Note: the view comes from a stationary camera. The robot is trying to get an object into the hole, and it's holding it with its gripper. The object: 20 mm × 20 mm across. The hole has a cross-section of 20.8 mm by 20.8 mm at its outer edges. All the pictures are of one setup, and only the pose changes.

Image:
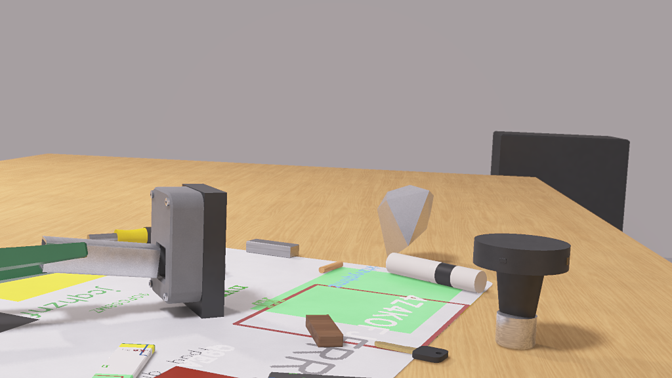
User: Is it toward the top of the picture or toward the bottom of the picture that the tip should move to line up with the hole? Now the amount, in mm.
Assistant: Down, 1.6 mm
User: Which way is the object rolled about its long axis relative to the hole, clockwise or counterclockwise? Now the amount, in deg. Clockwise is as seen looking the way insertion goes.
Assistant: 0°
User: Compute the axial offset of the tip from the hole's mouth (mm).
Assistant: 2.2 mm

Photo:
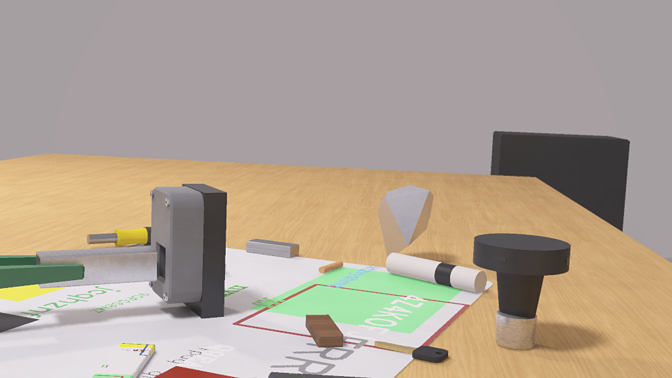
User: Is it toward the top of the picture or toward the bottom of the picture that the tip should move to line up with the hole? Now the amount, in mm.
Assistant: 0.0 mm
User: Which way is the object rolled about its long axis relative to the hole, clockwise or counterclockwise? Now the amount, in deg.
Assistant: 0°
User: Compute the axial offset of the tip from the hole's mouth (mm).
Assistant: 5.0 mm

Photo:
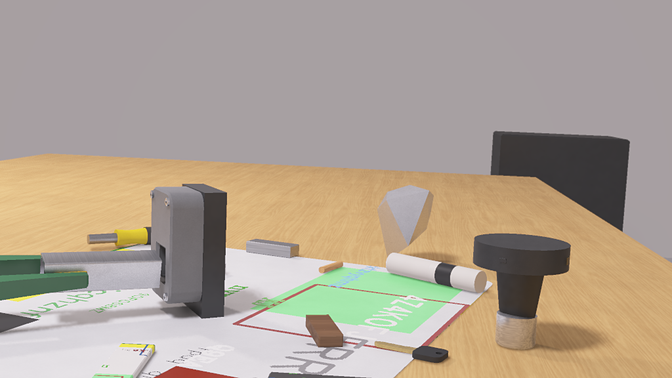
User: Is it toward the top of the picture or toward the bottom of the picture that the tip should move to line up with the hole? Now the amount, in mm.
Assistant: Up, 3.8 mm
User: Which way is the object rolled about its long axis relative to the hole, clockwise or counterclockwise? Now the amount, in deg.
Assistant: Clockwise, 10°
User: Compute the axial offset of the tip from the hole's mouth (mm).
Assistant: 2.9 mm
